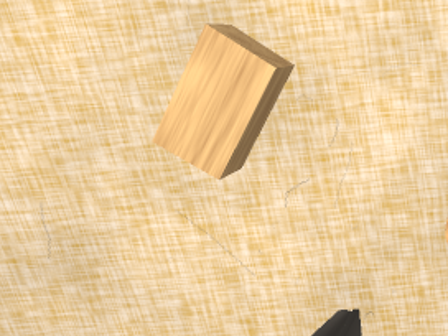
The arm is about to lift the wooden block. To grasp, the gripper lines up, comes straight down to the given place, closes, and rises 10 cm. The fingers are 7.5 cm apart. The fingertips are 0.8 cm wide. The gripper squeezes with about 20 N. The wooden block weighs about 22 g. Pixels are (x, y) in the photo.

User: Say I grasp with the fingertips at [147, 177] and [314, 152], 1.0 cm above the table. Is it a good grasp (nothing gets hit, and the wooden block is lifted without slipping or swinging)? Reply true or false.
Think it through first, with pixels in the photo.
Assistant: Way in: clear.
The fingers overlap it by 1.3 cm from their tips.
They meet a corner or a slope.
That's too steep for friction to hold.
Answer: false
